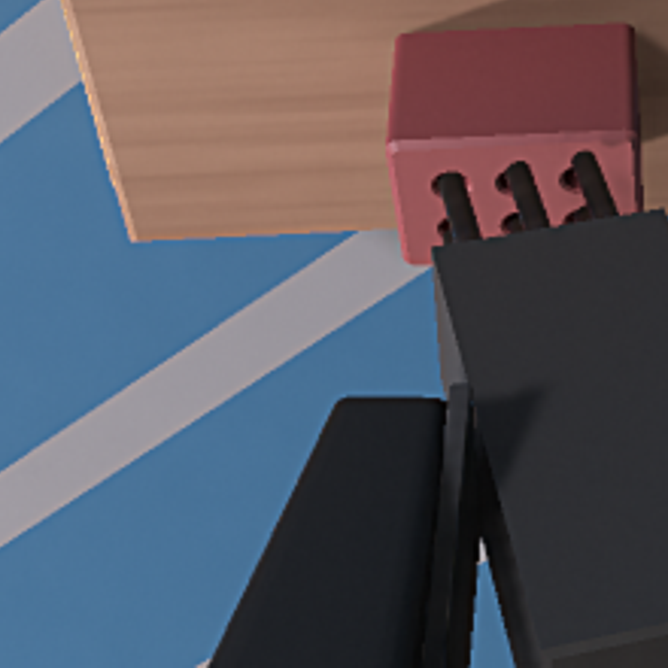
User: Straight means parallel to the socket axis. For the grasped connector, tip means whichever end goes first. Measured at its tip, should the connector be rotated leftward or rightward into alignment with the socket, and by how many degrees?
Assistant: Rightward, 12°
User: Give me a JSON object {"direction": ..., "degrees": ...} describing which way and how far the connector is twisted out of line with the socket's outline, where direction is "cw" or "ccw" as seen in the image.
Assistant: {"direction": "cw", "degrees": 3}
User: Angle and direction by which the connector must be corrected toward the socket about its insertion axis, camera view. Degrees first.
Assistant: 3° counterclockwise
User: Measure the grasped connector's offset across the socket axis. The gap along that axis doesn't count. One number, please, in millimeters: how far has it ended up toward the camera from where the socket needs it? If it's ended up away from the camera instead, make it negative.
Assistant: +5 mm
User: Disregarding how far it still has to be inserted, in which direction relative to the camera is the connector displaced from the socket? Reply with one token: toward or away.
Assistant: toward
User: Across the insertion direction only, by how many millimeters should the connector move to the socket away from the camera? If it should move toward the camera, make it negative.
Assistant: +5 mm
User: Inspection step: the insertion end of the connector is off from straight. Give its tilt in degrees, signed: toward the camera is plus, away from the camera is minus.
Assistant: -13°
